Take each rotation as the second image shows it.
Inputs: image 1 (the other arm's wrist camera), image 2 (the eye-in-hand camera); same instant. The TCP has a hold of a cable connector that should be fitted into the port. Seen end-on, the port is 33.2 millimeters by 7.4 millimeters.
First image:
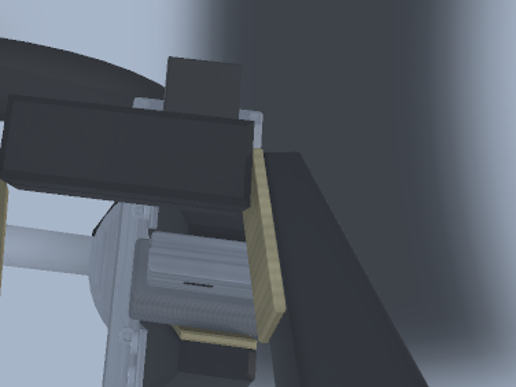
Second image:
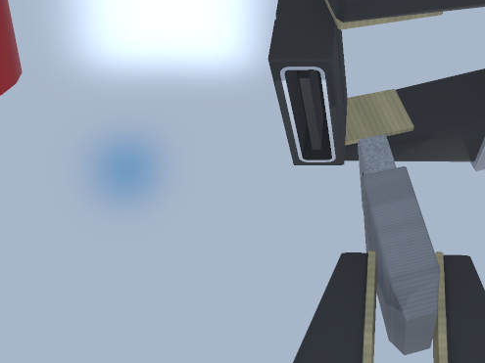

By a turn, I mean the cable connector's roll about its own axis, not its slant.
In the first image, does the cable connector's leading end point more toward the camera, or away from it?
Toward
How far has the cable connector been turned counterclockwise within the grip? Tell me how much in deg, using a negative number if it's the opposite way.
0
